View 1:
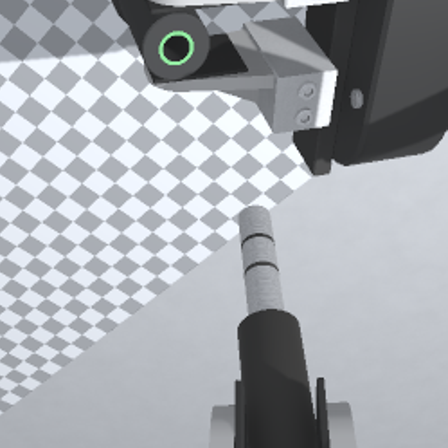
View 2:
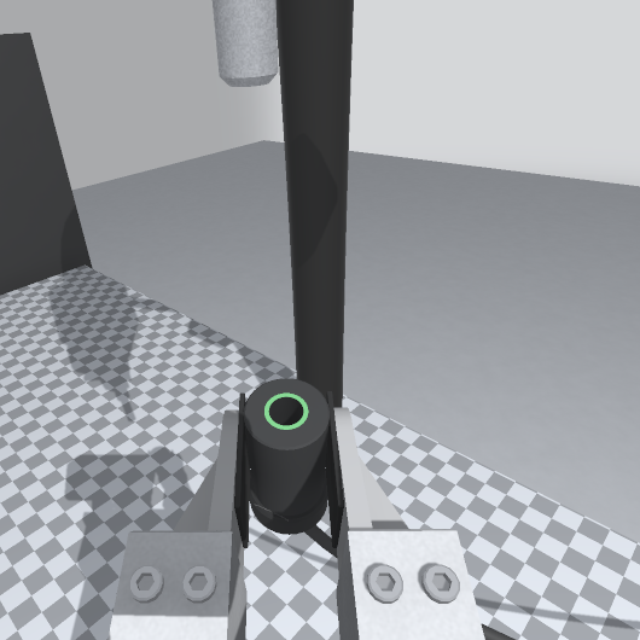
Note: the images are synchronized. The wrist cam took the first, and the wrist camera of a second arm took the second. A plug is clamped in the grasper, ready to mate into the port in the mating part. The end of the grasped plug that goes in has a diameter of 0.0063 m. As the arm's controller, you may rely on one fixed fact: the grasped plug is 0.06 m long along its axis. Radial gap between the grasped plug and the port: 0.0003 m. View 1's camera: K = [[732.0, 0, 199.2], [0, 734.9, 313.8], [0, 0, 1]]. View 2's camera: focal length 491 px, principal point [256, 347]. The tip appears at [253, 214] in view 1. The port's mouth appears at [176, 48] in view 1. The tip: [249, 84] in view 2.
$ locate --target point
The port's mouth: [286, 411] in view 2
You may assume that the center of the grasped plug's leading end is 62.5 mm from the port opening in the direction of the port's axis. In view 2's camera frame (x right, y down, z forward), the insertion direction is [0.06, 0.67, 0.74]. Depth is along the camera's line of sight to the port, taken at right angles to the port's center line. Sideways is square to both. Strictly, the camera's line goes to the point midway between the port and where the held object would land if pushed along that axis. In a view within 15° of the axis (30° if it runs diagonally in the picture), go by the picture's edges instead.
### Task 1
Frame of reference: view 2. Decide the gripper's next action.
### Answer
Tilt the plug's tail end 13° nearer to the camera, pivoting on its tip. Move the plug 3.0 mm to the right. Then slide it straight in.
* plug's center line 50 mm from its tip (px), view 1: [281, 430]
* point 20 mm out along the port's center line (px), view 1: [197, 89]
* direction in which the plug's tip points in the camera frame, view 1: [-0.03, -0.74, 0.67]
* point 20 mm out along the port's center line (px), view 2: [284, 345]
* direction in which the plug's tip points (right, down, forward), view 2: [0.06, 0.82, 0.57]
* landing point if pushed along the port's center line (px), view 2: [271, 411]
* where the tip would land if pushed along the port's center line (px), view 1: [177, 59]
